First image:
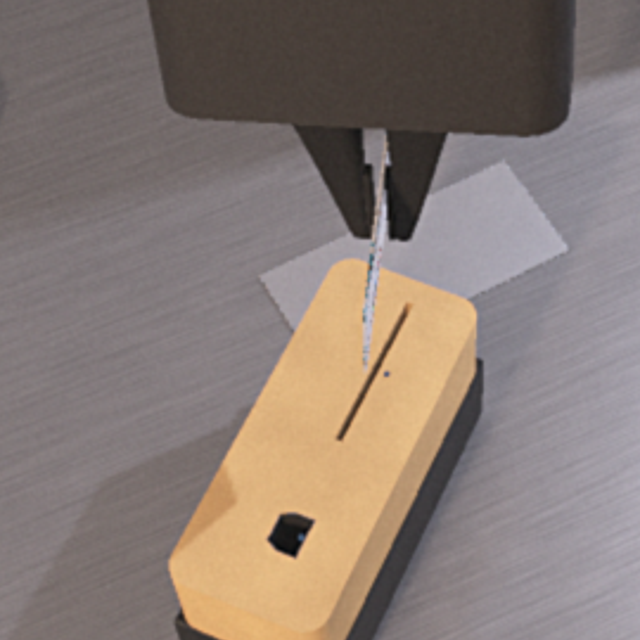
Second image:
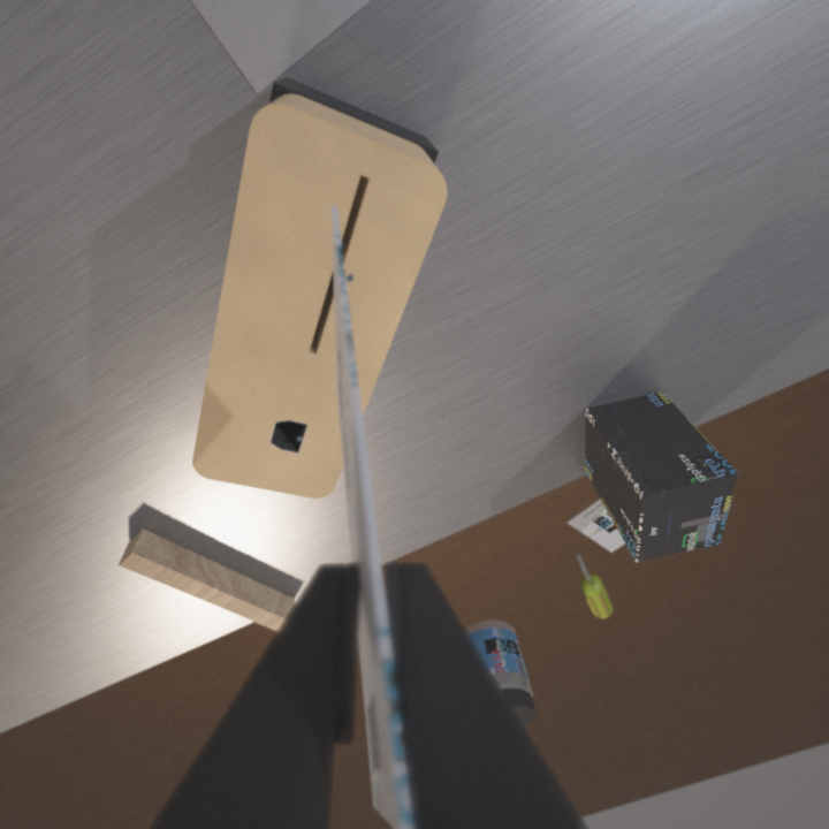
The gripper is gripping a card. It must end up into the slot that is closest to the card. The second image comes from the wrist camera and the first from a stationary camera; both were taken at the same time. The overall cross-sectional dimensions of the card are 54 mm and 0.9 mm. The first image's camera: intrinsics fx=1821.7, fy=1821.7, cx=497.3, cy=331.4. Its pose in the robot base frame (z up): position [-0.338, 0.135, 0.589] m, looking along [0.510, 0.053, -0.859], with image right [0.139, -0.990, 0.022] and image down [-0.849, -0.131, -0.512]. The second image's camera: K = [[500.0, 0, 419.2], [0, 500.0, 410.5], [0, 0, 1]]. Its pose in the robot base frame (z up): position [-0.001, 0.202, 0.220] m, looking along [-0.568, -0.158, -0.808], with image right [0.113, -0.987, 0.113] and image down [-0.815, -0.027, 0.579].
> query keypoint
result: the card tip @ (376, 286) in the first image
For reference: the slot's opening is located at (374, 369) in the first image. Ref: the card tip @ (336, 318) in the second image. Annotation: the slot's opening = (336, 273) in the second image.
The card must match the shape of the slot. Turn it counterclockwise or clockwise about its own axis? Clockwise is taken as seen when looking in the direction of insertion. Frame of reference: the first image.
Clockwise
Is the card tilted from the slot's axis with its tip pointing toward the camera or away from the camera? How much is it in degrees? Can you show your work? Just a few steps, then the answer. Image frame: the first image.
Tip at (376, 286)
50 mm back along its center line: (376, 245)
If it were straight, that would be at (369, 192)
The difference has a component of 48.3 px toward the camera
At about 2.95 px/mm, that's 48.3 / 2.95 = 16.4 mm
Its rear end leans asin(16.4 / 50) = 19° that way, so its tip points away from the camera
Final answer: Away, 19°
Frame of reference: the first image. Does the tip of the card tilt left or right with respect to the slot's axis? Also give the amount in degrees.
Left, 1°
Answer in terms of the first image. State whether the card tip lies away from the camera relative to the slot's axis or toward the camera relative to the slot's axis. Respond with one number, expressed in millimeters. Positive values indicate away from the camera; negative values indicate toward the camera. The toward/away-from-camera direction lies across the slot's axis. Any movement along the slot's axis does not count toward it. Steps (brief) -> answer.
The first image: tip at (376, 286), slot at (374, 369)
The second image: tip at (336, 318), slot at (336, 273)
Let g be the gap along the axis, d the offset away from the first image's camera, and s the offset to the right in the first image
s ≈ 2.2 mm
In the first image it looks 25.3 mm out along the axis: 0.5 g + 0.87 d = 25.3
In the second image it looks 9.4 mm out along the axis: 0.35 g - 0.9 d - 0.25 s = 9.4
Solving: g = 41.7 mm, d = 5.1 mm
Final answer: 5.1
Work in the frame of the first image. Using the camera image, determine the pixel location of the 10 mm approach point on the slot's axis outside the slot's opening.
(373, 354)
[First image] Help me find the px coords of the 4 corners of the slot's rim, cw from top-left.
(406, 301), (413, 304), (341, 441), (334, 438)
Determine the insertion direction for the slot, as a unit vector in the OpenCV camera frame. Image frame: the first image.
[-0.02, 0.51, 0.86]
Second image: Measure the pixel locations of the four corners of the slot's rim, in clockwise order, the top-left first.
(360, 175), (369, 178), (316, 354), (308, 352)
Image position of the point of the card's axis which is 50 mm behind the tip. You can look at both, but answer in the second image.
(358, 534)
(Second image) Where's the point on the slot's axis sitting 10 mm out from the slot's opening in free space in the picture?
(335, 286)
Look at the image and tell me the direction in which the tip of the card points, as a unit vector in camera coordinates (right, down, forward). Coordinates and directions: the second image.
[-0.16, -0.81, 0.57]
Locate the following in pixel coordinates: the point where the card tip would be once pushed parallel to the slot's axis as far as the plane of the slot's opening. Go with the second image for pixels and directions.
(339, 255)
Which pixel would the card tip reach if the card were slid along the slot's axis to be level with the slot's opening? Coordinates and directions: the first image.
(380, 355)
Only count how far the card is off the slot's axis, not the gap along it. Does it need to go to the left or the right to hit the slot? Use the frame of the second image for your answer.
left
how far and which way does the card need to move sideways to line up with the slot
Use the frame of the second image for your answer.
0.8 mm left
